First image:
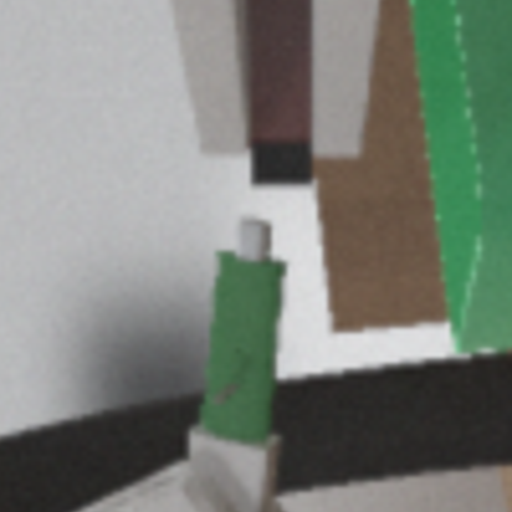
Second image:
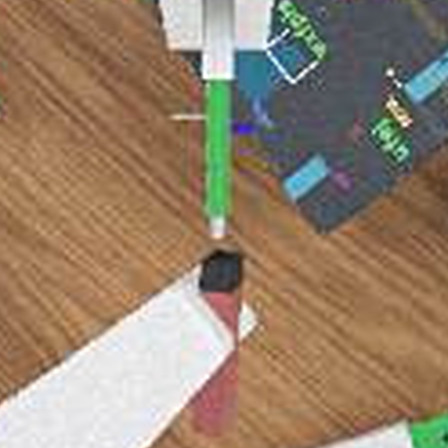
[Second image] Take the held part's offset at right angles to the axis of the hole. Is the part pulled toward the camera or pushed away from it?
pulled

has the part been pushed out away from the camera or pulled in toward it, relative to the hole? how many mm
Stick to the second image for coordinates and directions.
pulled in toward the camera, 3.6 mm

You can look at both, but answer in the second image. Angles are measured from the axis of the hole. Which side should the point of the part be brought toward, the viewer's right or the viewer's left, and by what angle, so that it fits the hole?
The viewer's left, 3°

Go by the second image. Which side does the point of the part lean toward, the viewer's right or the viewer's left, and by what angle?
The viewer's right, 3°

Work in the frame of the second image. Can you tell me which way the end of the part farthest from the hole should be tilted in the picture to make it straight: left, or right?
Right

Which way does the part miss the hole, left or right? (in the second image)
left

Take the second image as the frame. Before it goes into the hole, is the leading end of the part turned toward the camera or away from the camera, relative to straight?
away

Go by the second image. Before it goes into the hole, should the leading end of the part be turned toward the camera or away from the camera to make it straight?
toward
